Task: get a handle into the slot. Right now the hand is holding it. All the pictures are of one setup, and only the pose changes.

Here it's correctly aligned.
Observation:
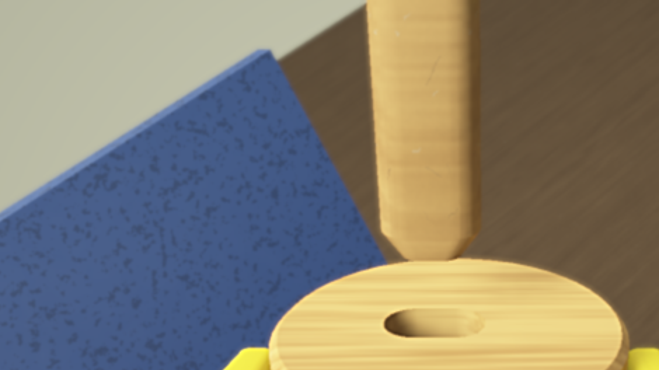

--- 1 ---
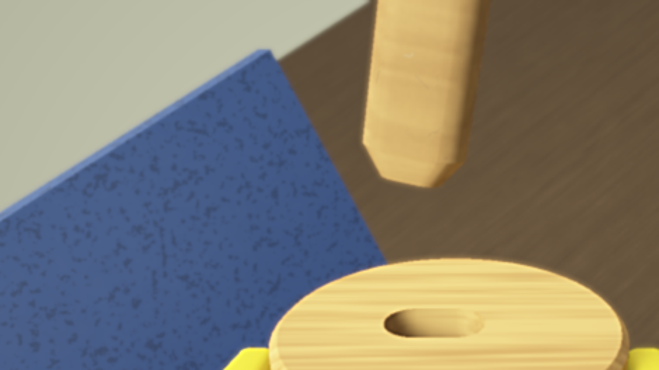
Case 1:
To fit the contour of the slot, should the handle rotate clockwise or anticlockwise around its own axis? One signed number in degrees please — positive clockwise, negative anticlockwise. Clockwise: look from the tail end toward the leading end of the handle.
-12

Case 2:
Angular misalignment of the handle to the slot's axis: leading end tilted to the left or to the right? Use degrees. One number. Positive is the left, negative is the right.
+10

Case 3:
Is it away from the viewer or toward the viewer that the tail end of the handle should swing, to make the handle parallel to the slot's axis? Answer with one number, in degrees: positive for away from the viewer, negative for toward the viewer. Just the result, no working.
-5

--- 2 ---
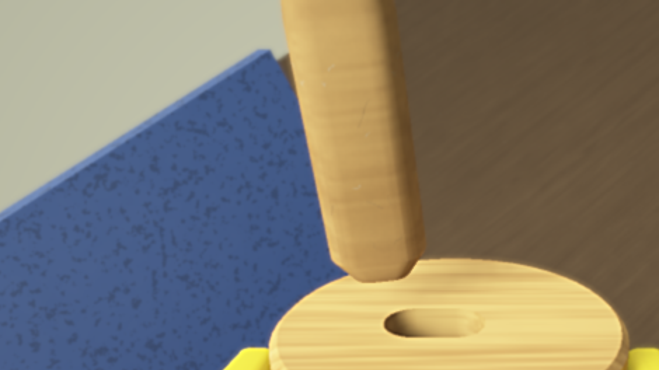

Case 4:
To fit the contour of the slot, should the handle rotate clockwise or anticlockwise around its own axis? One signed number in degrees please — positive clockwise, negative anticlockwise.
+6

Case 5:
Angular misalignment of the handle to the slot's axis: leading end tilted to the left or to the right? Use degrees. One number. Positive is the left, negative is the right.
-5

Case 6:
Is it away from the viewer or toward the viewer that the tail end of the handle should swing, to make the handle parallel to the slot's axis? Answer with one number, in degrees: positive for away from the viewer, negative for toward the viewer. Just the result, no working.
+8

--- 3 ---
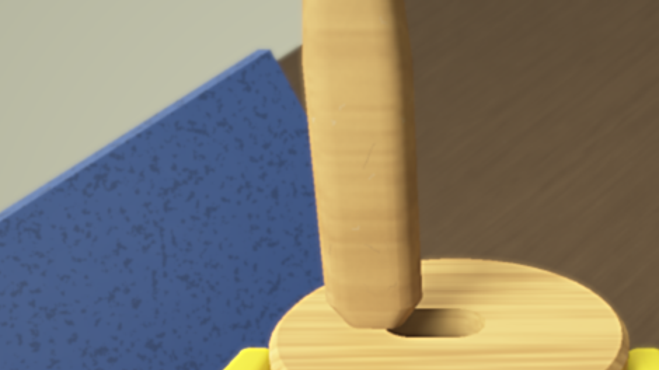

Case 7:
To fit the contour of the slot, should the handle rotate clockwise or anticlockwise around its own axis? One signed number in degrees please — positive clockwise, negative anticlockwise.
-1

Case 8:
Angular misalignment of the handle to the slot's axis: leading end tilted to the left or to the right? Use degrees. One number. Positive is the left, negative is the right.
0

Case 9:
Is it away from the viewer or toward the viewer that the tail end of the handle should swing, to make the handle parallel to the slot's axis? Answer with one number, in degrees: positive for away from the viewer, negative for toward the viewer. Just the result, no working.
0
